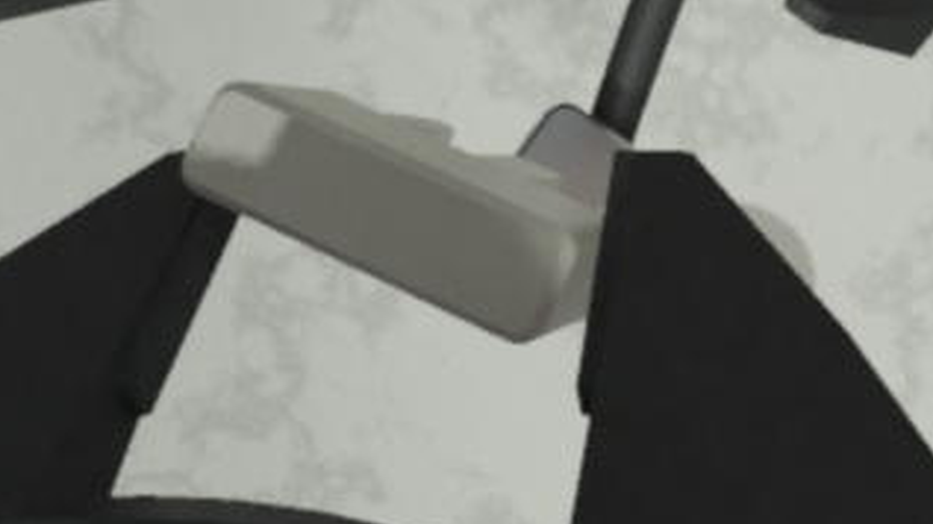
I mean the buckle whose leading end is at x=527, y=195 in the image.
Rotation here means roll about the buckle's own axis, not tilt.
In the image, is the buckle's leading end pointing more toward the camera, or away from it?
away

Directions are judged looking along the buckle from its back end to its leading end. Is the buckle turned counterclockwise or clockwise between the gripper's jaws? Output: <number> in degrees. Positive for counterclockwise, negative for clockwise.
-22

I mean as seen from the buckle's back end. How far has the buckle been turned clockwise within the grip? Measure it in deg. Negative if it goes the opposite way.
22

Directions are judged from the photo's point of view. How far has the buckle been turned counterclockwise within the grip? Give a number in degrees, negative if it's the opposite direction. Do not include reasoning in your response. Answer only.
-22
